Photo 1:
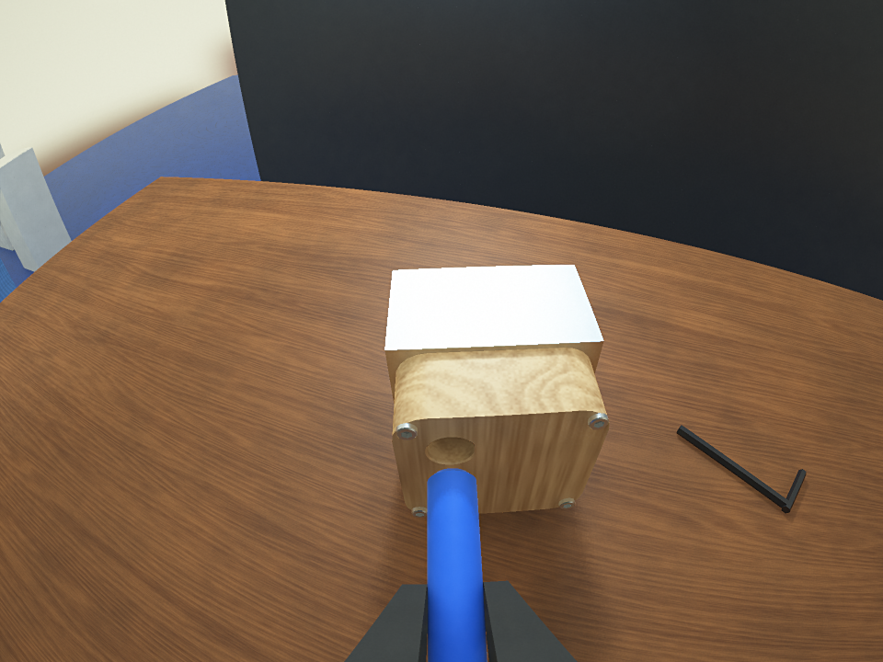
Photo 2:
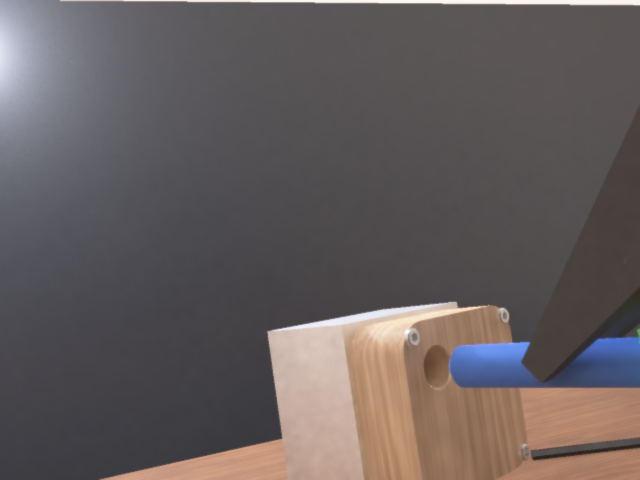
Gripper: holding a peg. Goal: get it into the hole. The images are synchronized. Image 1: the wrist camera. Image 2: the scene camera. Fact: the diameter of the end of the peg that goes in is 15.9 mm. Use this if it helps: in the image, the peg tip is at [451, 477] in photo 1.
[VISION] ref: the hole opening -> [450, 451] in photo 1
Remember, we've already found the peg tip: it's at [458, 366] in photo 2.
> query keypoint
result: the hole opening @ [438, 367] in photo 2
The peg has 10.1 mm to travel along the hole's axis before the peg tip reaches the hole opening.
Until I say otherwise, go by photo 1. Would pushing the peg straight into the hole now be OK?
Yes. It's lined up and straight, so guide it straight in.
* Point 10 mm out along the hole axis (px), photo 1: [451, 477]
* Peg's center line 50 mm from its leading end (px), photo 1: [456, 628]
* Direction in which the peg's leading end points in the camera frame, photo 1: [-0.02, -0.68, 0.73]
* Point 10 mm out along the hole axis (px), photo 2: [458, 366]
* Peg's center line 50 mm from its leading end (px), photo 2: [579, 363]
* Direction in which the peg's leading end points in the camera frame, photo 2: [-0.68, 0.14, 0.72]
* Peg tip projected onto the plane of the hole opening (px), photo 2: [437, 367]
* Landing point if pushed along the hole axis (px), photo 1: [450, 451]
